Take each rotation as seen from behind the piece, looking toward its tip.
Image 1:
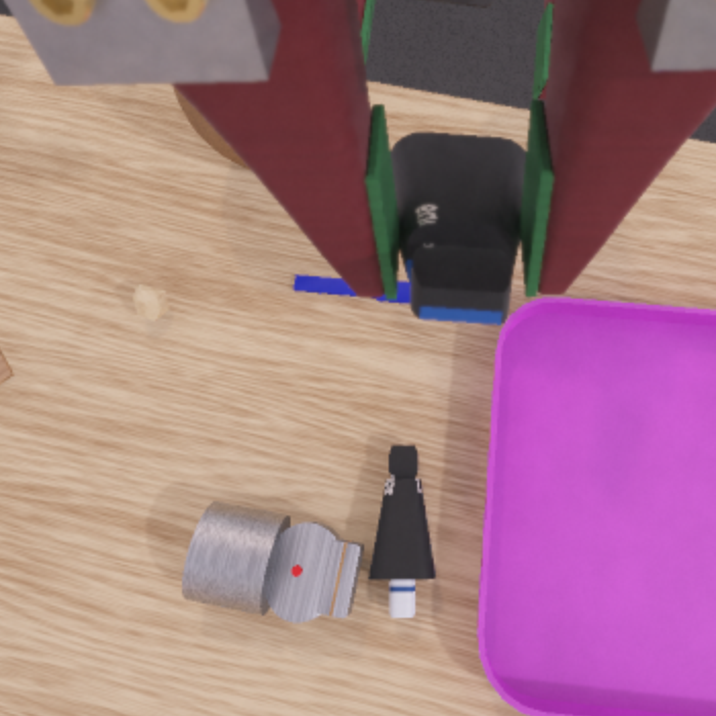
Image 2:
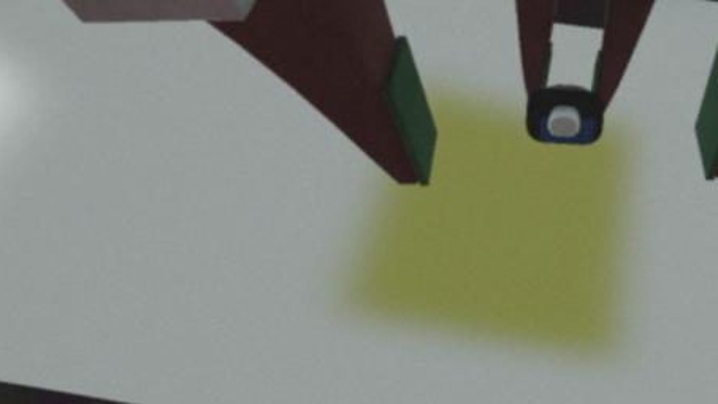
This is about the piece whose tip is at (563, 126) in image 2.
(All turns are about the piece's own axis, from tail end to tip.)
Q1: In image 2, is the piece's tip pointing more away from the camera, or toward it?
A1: toward
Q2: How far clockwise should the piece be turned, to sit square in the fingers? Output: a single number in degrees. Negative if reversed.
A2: -6
